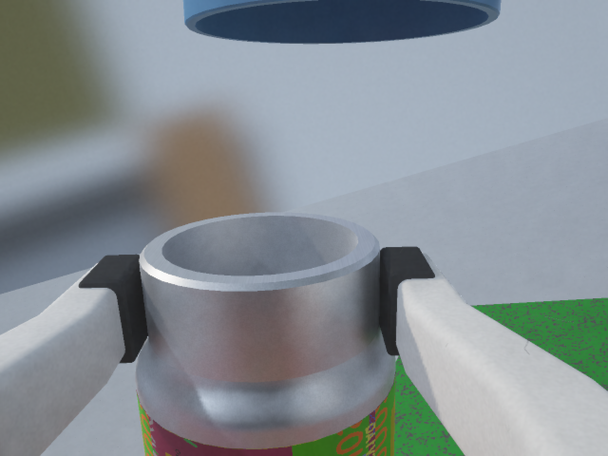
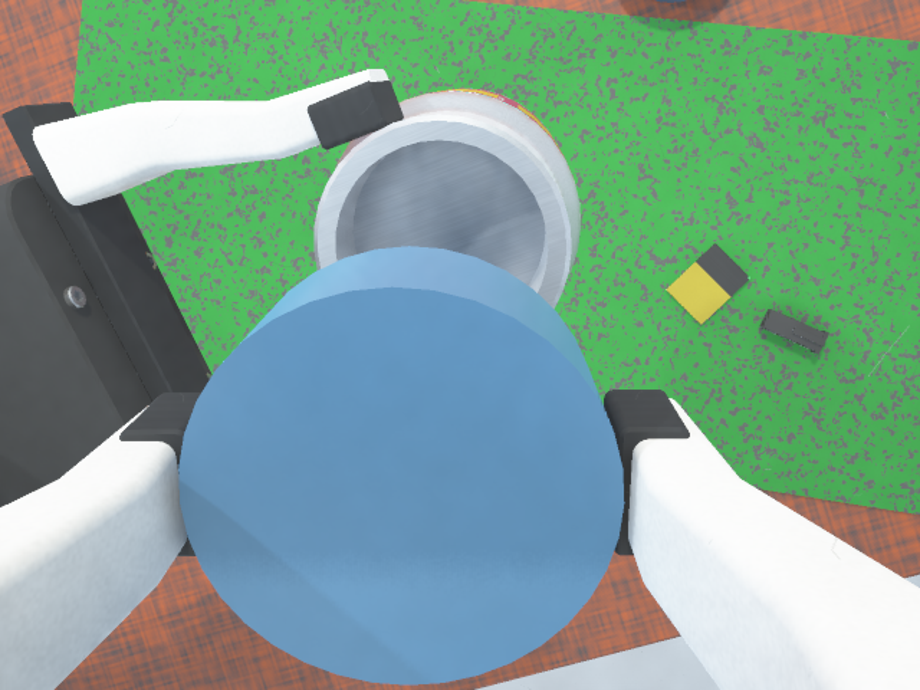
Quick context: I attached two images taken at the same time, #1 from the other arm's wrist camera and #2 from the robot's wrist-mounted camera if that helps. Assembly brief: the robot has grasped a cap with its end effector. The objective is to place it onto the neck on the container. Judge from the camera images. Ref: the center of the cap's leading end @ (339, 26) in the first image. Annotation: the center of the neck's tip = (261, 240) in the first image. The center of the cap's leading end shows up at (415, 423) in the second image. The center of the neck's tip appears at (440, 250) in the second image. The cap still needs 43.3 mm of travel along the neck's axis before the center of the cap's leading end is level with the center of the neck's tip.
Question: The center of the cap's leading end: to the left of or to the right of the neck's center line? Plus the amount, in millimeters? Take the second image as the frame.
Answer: Right, 6 mm
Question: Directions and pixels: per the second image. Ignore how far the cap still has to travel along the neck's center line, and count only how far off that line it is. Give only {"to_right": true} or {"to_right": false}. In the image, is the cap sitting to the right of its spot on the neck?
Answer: {"to_right": true}
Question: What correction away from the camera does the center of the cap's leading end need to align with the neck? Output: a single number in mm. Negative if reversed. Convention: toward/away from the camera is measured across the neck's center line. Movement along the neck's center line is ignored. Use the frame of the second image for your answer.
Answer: -17
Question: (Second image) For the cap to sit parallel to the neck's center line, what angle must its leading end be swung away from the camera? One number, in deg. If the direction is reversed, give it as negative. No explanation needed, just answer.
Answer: -1.4
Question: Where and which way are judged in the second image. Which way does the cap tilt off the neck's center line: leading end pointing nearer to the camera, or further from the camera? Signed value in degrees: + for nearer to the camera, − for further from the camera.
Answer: -1.4
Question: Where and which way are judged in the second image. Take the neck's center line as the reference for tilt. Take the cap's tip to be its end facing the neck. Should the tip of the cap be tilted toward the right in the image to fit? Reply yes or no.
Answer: yes
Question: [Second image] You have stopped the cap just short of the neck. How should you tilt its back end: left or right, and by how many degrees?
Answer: Left, 2.5°
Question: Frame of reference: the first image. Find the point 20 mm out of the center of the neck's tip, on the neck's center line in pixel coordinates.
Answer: (256, 150)
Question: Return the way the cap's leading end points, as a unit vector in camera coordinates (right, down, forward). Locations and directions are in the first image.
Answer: [0.02, 0.97, 0.23]
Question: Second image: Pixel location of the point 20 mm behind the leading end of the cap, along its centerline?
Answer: (403, 485)
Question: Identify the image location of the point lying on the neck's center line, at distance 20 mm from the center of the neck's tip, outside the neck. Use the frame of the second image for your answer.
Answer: (430, 273)
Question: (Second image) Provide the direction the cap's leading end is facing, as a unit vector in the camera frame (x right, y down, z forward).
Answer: [0.02, -0.31, 0.95]
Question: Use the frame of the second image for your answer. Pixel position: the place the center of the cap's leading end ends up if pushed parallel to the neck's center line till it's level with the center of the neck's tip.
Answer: (441, 337)
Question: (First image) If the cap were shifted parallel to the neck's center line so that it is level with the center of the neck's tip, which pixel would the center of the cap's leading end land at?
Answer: (341, 247)
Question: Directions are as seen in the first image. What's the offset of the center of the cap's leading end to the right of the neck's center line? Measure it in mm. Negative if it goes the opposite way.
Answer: 17
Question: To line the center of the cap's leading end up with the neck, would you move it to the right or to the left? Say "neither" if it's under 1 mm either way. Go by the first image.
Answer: Left
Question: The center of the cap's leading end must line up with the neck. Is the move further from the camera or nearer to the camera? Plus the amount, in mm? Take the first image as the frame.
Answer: Further, 7 mm
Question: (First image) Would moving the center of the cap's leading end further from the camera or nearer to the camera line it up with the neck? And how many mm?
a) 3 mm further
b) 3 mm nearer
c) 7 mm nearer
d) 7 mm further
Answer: d
